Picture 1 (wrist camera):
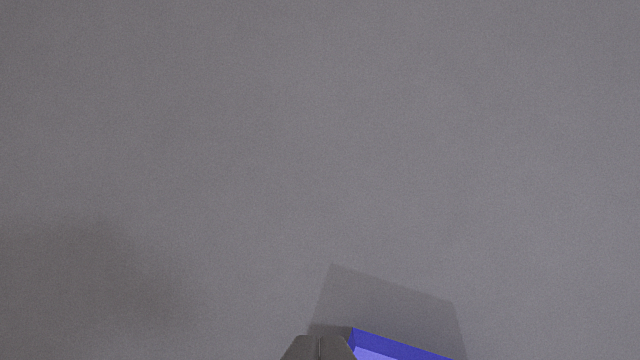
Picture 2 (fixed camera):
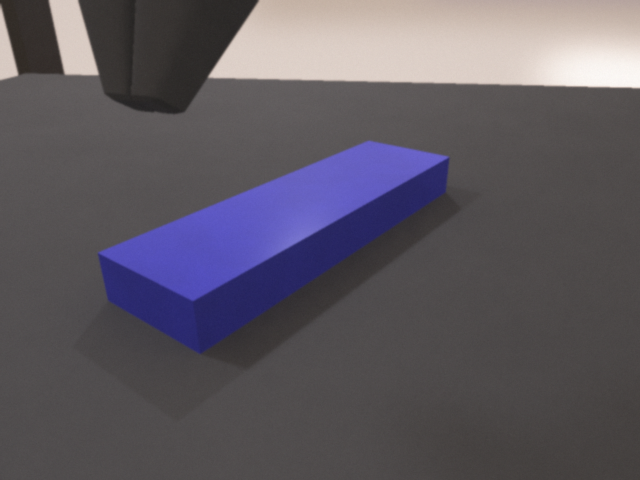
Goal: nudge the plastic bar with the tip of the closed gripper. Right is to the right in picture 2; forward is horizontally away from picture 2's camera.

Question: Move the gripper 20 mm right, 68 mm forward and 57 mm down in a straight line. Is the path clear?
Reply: No
